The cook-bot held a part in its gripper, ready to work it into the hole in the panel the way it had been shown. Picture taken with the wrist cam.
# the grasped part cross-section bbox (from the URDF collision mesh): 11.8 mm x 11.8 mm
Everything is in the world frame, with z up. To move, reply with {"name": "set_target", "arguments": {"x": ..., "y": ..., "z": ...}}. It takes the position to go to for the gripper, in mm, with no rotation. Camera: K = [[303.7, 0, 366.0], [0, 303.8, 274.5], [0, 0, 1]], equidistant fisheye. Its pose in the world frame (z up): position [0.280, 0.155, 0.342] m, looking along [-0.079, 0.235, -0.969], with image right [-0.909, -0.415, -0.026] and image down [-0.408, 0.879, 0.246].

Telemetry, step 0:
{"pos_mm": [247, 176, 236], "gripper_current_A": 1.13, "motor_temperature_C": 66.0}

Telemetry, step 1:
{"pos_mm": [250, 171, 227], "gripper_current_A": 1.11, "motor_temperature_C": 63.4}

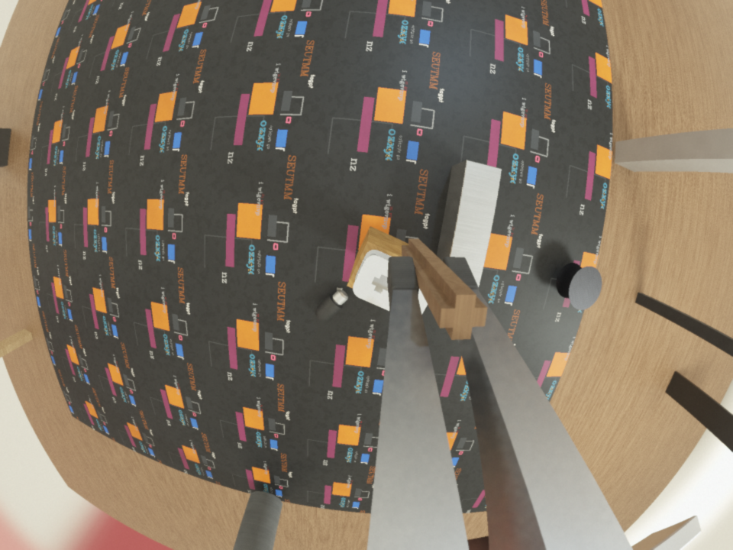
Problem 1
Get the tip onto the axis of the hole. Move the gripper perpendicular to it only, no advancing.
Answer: {"name": "set_target", "arguments": {"x": 251, "y": 204, "z": 227}}
